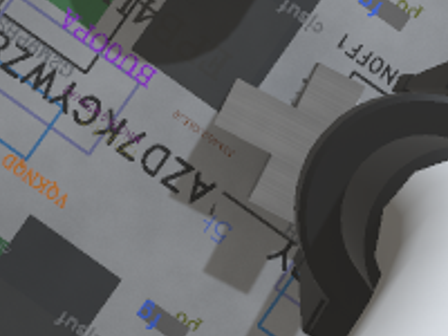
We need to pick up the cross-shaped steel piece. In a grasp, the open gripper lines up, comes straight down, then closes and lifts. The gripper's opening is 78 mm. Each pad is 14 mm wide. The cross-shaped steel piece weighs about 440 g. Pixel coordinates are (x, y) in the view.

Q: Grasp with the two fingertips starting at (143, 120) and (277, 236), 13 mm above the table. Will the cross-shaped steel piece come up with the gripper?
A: No
